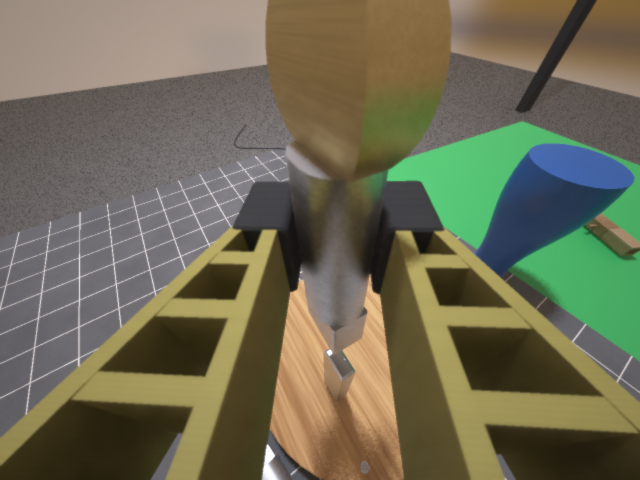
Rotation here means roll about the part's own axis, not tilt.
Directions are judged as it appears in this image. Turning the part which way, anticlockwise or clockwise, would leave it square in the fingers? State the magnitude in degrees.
Clockwise, 32°
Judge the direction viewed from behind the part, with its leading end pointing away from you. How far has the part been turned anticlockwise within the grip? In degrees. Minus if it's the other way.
32
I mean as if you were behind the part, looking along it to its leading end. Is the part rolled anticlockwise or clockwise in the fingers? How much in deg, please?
Anticlockwise, 32°
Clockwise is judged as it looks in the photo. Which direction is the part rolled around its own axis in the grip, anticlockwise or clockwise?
Anticlockwise
